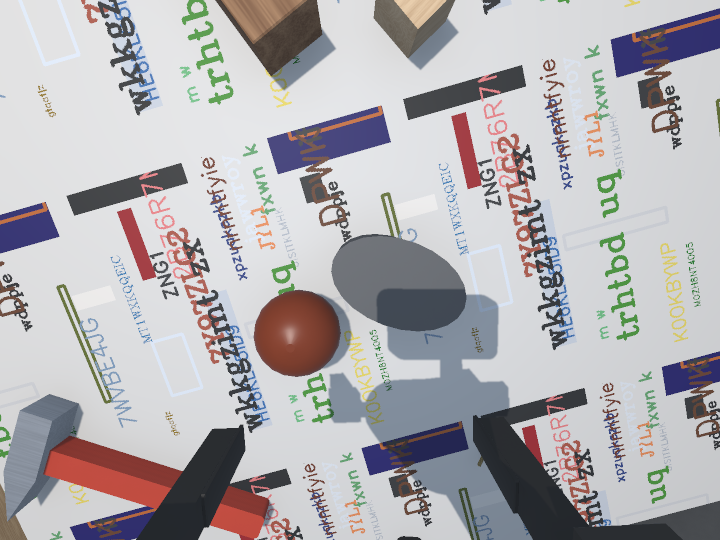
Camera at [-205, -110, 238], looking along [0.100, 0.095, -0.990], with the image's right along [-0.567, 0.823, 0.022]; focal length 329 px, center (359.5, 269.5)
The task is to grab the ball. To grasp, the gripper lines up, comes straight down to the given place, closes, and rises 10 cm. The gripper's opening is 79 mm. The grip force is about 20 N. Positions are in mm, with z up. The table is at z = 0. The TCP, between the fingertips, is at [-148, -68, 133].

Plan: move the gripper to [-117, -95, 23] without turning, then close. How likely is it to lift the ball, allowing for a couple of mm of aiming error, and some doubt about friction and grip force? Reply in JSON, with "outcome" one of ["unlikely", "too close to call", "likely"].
{"outcome": "likely"}

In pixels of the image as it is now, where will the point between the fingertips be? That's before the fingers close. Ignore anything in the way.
[297, 345]
